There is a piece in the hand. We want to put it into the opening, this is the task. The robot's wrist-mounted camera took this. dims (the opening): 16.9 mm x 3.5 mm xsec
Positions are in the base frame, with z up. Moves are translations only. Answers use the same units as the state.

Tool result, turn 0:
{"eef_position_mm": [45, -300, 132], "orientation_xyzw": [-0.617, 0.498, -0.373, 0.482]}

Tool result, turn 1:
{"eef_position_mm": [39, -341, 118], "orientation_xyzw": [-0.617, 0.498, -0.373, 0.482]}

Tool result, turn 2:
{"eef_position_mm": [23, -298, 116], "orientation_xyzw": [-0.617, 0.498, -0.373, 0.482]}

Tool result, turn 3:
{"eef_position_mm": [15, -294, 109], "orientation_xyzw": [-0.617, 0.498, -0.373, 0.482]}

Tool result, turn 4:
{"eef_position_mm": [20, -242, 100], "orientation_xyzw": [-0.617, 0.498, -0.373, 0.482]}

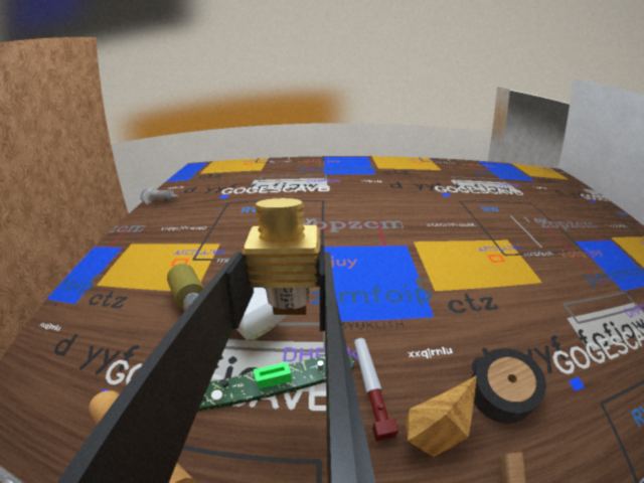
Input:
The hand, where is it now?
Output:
[20, -242, 100]
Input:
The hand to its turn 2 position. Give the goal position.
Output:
[23, -298, 116]
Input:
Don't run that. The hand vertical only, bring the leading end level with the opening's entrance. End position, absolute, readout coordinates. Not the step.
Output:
[20, -242, 40]
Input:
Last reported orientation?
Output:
[-0.617, 0.498, -0.373, 0.482]
